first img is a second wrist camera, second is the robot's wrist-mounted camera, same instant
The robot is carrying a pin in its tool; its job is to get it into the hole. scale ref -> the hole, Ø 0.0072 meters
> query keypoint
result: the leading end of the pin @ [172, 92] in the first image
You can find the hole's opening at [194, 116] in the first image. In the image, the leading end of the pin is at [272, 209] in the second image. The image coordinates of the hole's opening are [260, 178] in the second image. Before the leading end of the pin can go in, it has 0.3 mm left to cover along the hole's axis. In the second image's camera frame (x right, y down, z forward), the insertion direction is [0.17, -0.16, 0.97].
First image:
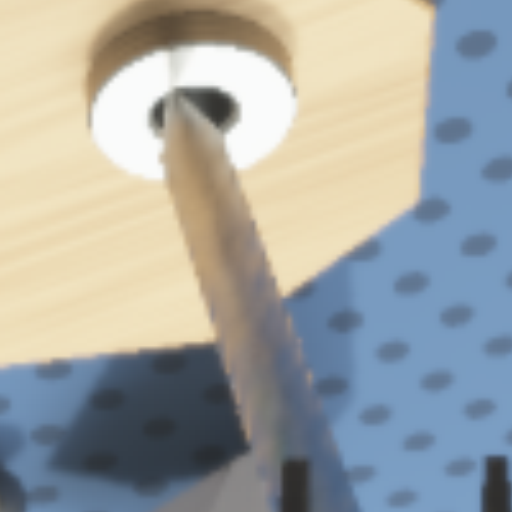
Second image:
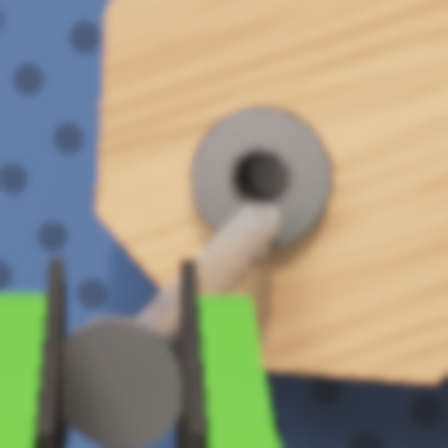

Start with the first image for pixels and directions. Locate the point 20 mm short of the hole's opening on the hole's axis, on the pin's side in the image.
[218, 297]

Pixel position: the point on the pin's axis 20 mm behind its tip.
[222, 239]

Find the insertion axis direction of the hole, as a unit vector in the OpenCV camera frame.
[-0.17, -0.68, 0.71]

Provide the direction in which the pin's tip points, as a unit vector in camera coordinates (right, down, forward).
[-0.29, -0.52, 0.80]

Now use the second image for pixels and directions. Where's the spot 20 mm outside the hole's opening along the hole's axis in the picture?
[246, 185]

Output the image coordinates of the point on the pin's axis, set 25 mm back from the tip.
[228, 258]

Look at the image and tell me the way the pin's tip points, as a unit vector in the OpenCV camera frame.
[0.29, -0.33, 0.90]

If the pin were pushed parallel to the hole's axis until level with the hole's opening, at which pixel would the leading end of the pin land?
[272, 208]

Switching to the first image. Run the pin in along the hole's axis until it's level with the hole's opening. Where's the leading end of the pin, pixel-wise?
[171, 89]

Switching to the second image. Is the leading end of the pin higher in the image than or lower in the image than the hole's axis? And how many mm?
4.0 mm lower

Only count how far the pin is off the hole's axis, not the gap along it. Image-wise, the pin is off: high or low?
Low

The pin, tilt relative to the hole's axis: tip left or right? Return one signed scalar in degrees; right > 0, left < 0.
7

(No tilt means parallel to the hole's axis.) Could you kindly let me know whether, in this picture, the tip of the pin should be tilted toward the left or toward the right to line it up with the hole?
The tip should be tilted toward the left.

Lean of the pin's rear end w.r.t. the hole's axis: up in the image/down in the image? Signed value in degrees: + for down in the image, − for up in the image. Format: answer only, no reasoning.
10

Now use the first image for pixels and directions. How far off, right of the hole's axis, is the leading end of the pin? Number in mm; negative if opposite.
-1.6

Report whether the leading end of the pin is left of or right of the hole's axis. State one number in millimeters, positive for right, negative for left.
-1.6
